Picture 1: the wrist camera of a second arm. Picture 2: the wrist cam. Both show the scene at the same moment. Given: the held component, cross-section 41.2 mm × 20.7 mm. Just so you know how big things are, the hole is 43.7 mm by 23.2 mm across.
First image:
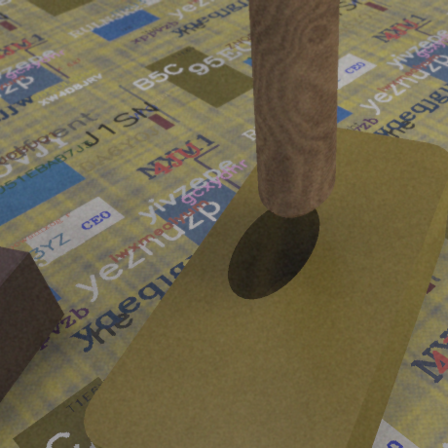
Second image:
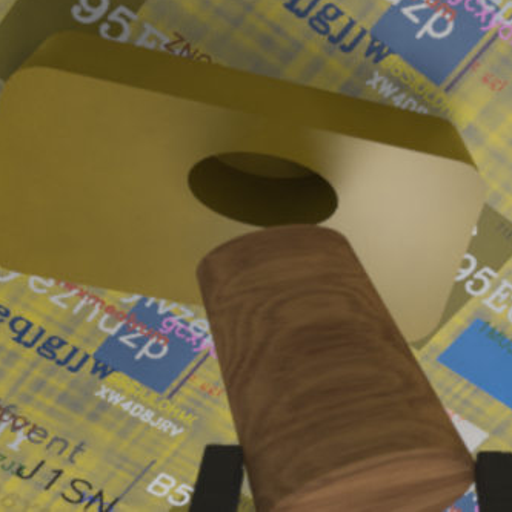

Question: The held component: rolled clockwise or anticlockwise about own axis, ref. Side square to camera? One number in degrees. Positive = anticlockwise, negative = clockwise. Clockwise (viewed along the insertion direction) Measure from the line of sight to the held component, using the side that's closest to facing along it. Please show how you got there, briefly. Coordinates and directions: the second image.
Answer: Across its leading end, its midline runs from (201, 269) to (342, 245)
Square to the camera, that would run from (206, 287) to (340, 228)
So it's rolled about 17° clockwise
Answer: -17
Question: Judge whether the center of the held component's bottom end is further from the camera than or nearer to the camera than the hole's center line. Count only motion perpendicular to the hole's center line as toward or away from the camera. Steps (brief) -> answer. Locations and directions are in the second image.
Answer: The second image: leading end at (274, 257), hole at (264, 191)
The first image: leading end at (297, 184), hole at (275, 246)
Let g be the gap along the axis, d the offset away from the second image's camera, and s the offset to the right in the second image
s ≈ 3.3 mm
In the second image it looks 17.2 mm out along the axis: 0.46 g + 0.89 d - 0.01 s = 17.2
In the first image it looks 15.9 mm out along the axis: 0.72 g - 0.21 d + 0.66 s = 15.9
Solving: g = 21.5 mm, d = 8.3 mm
Answer: Further
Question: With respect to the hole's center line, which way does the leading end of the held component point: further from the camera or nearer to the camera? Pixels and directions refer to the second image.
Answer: Nearer
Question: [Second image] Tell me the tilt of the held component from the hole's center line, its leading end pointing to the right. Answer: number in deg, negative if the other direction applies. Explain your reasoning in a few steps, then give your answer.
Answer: Leading end at (274, 257)
50 mm back along its center line: (329, 391)
If it were straight, that would be at (272, 389)
The difference has a component of 57.9 px to the right
At about 4.85 px/mm, that's 57.9 / 4.85 = 11.9 mm
Its tail end leans asin(11.9 / 50) = 14° that way, so its leading end points to the left
Answer: -14
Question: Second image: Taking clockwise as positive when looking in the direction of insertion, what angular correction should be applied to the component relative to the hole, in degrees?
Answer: 15°
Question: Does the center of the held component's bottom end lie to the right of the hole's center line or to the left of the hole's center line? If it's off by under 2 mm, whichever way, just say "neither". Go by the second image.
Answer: Right
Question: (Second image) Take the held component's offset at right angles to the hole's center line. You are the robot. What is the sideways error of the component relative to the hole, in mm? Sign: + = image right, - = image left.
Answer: +3.3 mm
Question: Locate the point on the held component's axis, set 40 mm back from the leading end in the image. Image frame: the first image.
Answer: (295, 34)
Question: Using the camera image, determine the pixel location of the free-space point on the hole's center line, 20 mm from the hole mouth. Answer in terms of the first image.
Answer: (266, 194)
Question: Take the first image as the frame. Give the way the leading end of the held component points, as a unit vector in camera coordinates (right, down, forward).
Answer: [-0.03, 0.83, 0.56]
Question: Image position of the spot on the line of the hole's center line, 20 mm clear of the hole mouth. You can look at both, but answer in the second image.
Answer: (262, 227)
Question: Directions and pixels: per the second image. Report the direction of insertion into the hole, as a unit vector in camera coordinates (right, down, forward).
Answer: [-0.08, -0.35, 0.93]
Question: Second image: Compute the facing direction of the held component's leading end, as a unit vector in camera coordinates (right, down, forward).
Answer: [-0.32, -0.39, 0.87]
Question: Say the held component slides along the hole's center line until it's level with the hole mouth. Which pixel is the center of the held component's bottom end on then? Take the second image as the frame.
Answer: (274, 217)
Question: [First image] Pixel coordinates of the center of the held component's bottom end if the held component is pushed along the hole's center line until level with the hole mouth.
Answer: (304, 240)
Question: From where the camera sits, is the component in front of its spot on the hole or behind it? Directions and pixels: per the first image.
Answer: behind
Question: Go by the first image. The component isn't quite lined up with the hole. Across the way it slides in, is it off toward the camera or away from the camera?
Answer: away
